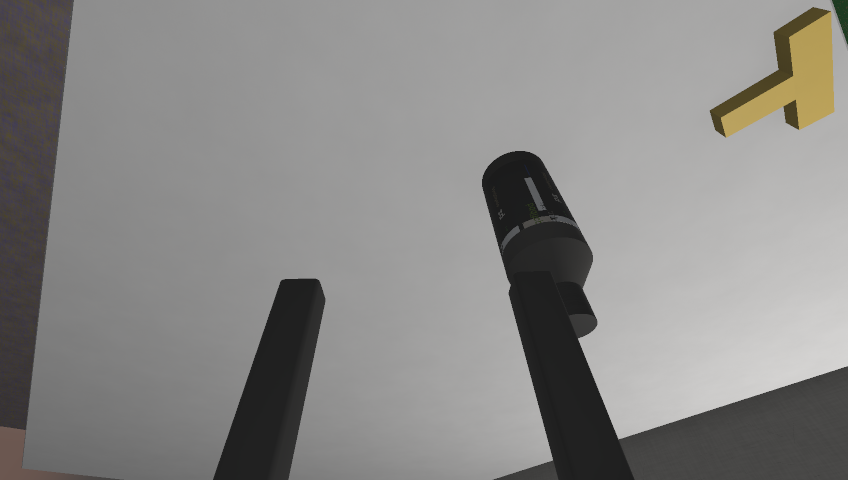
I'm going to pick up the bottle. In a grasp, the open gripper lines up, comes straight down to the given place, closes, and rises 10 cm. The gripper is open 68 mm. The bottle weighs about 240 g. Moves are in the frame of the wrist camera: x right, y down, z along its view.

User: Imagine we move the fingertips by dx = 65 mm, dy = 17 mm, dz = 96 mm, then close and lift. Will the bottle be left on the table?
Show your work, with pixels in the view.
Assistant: Open fingertips: (469, 295) and (574, 292)
Their height above the table: 133 mm
Way in: a finger hits the bottle at (593, 319).
Answer: Yes

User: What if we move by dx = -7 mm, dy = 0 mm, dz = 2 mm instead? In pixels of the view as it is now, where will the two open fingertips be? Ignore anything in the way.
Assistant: (306, 289) and (490, 283)

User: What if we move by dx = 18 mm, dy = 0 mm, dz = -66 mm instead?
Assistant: (317, 344) and (703, 330)
